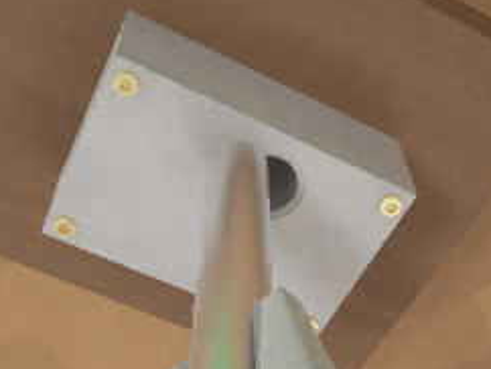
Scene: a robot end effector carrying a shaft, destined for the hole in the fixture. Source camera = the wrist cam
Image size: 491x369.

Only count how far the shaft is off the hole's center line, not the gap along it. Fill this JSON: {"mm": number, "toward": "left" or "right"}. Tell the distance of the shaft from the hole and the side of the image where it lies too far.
{"mm": 8.0, "toward": "left"}
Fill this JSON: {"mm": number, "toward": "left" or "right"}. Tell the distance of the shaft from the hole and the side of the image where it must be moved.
{"mm": 8.0, "toward": "right"}
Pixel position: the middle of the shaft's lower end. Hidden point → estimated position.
(236, 165)
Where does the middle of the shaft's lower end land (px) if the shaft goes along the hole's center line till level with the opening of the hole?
(236, 160)
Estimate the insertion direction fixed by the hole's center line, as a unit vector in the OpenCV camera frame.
[0.01, -0.62, 0.79]
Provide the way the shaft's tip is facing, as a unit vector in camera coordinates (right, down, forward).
[0.03, -0.64, 0.77]
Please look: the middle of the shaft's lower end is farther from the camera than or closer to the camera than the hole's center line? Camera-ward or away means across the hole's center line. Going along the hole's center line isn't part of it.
closer
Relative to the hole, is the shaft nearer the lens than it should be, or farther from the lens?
Nearer
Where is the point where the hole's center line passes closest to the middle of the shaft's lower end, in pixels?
(267, 193)
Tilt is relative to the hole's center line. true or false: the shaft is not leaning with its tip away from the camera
true
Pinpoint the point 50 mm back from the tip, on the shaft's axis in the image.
(234, 273)
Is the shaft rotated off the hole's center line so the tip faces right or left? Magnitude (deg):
right, 1 deg
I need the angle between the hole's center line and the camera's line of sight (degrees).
28 deg
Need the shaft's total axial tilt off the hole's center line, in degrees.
2 deg
